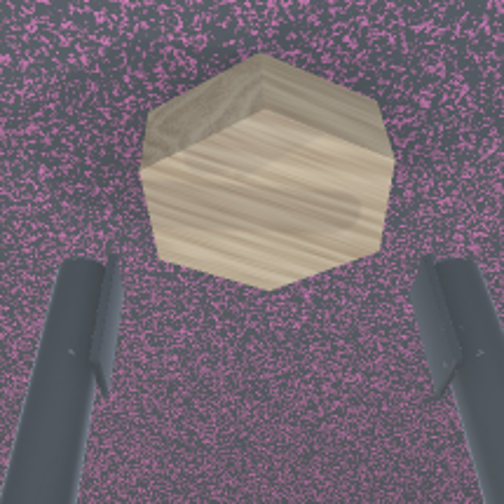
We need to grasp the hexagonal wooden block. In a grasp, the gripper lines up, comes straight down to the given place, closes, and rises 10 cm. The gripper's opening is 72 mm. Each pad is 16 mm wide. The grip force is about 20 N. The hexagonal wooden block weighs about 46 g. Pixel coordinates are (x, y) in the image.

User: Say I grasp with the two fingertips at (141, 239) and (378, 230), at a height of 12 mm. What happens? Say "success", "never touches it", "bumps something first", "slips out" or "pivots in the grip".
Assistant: success
